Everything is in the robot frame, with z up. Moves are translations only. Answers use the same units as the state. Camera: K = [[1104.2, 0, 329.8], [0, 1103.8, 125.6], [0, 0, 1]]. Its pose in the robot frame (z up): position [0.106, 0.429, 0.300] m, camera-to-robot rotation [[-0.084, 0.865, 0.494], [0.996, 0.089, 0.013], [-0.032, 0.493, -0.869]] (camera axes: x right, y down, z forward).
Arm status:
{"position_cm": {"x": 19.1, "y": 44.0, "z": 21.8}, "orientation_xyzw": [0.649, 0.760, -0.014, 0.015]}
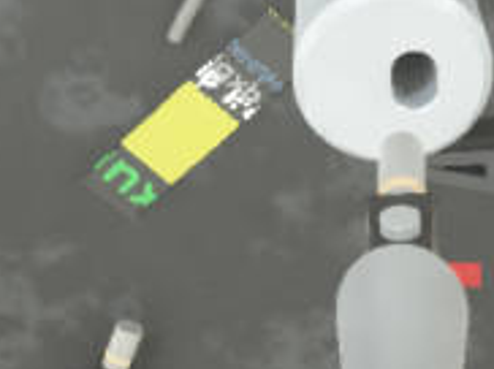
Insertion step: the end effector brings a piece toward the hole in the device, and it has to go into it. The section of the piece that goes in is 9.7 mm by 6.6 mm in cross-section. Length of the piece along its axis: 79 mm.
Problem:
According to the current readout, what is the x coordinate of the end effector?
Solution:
19.1 cm
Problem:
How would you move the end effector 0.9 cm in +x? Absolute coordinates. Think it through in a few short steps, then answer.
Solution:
Now at {"x": 19.1, "y": 44.0, "z": 21.8}
Move by {"x": 0.9, "y": 0.0, "z": 0.0}
x: 19.1 + 0.9 = 20.0
y: 44.0 + 0.0 = 44.0
z: 21.8 + 0.0 = 21.8
=> {"x": 20.0, "y": 44.0, "z": 21.8}
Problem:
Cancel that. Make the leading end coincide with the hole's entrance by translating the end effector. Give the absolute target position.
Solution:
{"x": 18.4, "y": 44.1, "z": 20.7}
